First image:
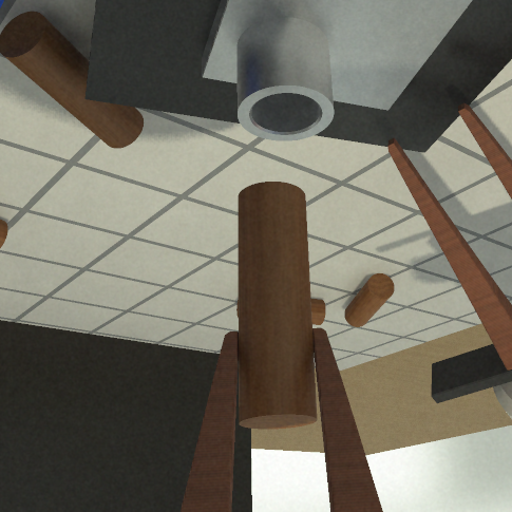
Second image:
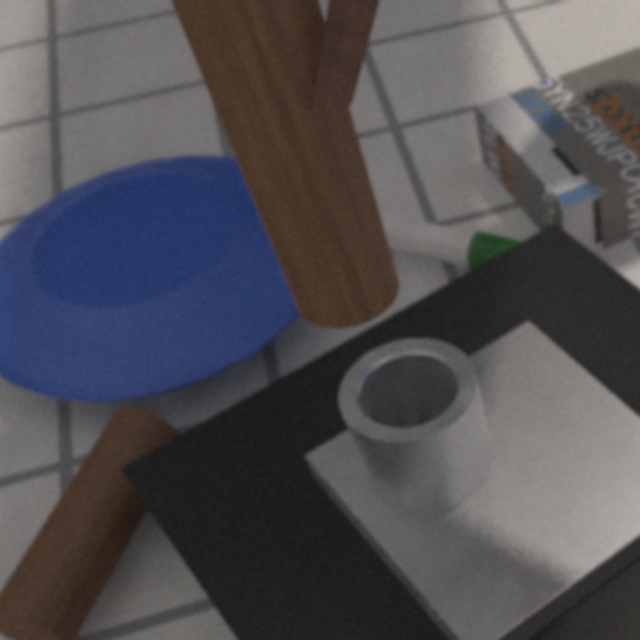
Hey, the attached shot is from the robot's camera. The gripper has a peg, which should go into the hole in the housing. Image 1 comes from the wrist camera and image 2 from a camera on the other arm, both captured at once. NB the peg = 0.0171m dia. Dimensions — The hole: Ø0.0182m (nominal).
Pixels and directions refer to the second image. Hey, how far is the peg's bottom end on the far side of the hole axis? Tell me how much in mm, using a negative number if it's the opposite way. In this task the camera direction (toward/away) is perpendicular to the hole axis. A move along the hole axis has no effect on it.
+2.0
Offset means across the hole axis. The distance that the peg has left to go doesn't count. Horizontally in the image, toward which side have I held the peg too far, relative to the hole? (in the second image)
The left.
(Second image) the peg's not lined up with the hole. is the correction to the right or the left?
to the right
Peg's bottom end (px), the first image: [271, 197]
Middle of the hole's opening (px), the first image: [285, 114]
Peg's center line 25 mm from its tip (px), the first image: [274, 290]
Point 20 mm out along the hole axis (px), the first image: [288, 180]
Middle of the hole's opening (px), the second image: [408, 388]
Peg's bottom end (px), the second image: [347, 291]
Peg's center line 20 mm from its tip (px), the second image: [312, 188]
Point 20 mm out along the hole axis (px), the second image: [382, 306]
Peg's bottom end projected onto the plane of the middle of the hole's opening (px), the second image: [380, 388]
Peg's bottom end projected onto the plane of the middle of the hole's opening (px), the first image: [269, 120]
